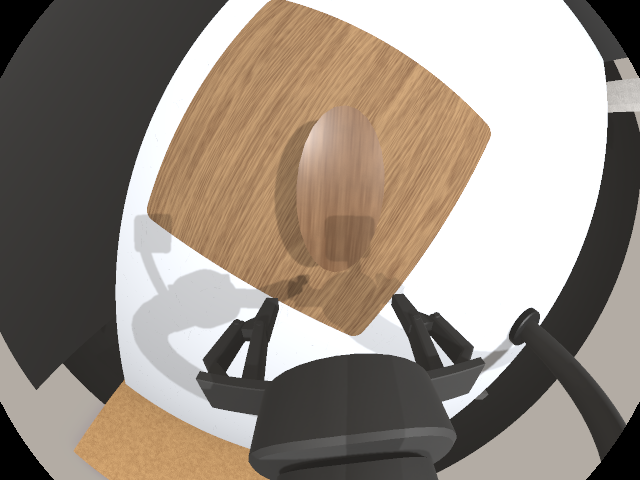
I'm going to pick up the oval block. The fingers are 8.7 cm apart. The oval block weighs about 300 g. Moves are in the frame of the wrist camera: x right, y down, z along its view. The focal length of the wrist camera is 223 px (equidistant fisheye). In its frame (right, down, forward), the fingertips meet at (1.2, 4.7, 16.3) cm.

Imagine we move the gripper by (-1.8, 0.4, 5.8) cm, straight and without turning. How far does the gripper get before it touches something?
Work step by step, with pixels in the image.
Path of the gripper's tip: (336, 303) to (314, 291)
Height above the table: 11.7 cm to 6.2 cm
Nothing is in the way.
Answer: All the way

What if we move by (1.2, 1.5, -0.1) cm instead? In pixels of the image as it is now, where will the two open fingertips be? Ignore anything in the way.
(294, 322) and (404, 316)

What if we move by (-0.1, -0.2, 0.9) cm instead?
(279, 297) and (386, 294)

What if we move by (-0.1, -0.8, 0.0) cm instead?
(277, 293) and (391, 290)
